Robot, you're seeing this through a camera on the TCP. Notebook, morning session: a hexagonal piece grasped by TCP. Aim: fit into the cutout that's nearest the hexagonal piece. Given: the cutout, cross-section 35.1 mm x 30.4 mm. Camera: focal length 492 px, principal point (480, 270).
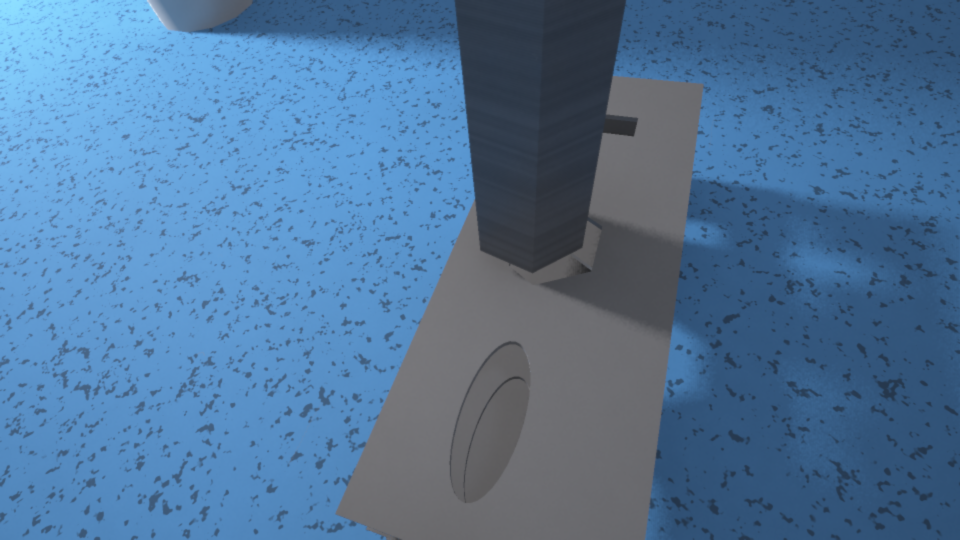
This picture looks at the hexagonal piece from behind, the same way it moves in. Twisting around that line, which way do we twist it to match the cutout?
Clockwise.
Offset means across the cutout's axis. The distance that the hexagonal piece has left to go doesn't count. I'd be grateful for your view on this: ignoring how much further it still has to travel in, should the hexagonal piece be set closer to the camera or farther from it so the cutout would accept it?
closer
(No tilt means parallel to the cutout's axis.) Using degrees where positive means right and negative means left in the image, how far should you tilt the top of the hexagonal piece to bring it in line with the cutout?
-3°
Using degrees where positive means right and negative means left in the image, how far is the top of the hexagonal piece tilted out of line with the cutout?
3°
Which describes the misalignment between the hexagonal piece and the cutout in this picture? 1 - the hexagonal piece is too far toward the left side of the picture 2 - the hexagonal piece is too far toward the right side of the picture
1
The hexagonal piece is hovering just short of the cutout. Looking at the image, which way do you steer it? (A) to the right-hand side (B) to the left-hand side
A
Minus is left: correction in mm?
5 mm
